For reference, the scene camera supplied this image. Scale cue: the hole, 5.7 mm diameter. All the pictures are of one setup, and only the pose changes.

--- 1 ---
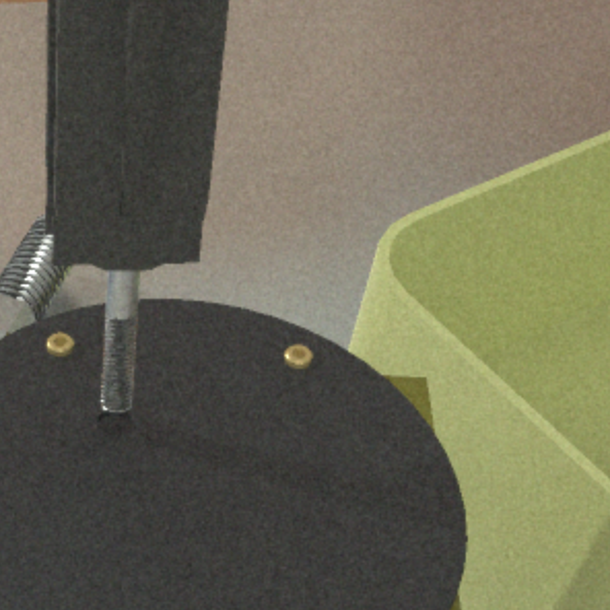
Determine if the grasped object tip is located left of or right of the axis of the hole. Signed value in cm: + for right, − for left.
0.0

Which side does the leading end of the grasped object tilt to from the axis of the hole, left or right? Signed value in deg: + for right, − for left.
2

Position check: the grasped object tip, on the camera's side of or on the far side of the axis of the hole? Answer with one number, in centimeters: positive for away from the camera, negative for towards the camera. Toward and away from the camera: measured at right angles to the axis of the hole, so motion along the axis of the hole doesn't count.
0.0
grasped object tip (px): [116, 406]
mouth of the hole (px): [115, 421]

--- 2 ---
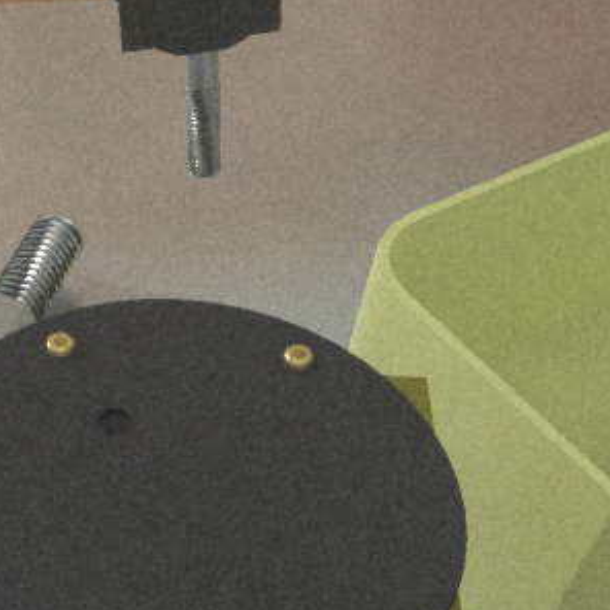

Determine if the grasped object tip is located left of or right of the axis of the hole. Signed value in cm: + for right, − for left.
0.9

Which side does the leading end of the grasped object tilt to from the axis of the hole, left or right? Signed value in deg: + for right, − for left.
8

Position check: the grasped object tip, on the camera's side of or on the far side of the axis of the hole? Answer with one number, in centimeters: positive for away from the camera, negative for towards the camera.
2.6
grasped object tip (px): [204, 170]
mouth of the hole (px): [115, 421]

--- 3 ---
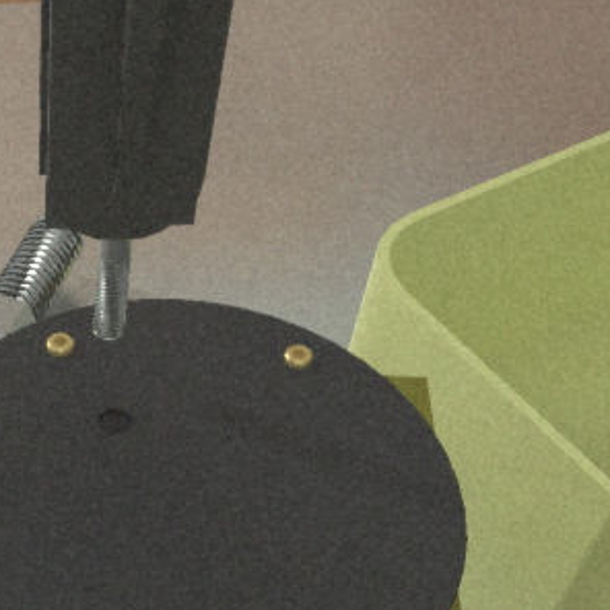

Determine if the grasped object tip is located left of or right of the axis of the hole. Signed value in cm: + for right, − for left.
-0.2

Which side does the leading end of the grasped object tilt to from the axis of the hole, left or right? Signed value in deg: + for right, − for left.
0

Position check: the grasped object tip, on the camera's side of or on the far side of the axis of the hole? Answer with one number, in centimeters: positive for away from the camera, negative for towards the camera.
1.1
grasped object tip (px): [108, 330]
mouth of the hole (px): [115, 421]
